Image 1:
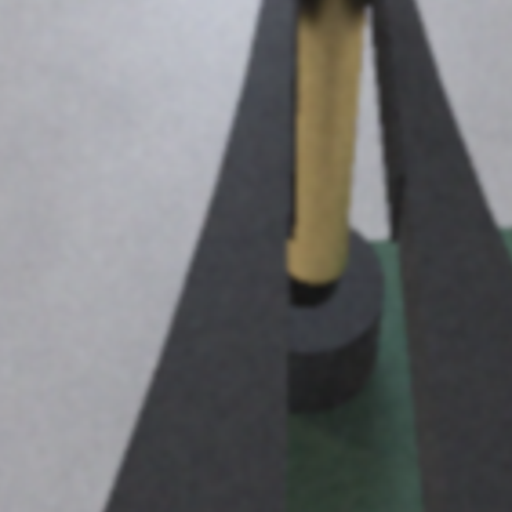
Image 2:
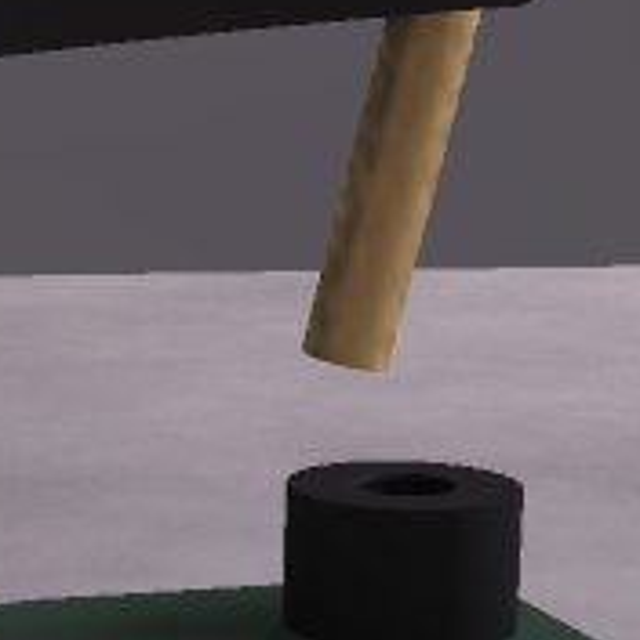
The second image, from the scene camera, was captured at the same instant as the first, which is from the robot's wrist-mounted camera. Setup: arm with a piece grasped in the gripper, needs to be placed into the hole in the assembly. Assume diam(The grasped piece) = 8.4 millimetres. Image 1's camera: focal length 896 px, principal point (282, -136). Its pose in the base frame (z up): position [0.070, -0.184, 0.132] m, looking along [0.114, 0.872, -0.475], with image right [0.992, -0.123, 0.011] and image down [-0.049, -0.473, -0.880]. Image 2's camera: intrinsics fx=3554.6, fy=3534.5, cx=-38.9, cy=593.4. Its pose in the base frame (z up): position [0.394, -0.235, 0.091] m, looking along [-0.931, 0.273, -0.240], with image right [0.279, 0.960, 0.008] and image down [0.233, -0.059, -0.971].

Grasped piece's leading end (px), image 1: (314, 258)
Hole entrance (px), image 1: (305, 276)
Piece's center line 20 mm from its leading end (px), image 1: (324, 122)
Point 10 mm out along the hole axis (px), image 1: (307, 228)
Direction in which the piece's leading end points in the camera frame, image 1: [-0.05, 0.96, 0.28]
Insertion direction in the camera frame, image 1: [-0.01, 0.88, 0.48]
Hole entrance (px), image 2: (404, 484)
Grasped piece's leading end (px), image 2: (344, 360)
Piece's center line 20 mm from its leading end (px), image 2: (396, 155)
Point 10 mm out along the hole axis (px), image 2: (408, 382)
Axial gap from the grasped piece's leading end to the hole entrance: 1.25 cm
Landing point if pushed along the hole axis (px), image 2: (339, 487)
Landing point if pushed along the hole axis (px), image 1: (312, 319)

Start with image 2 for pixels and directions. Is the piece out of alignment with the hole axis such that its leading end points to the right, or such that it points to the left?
Left

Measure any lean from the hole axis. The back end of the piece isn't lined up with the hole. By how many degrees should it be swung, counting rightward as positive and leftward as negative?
-12°

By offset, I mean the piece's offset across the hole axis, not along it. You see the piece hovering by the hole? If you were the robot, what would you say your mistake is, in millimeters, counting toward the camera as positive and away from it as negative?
+2.6 mm

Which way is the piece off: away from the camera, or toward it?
toward

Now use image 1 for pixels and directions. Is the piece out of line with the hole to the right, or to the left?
right

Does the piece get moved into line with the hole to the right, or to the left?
left
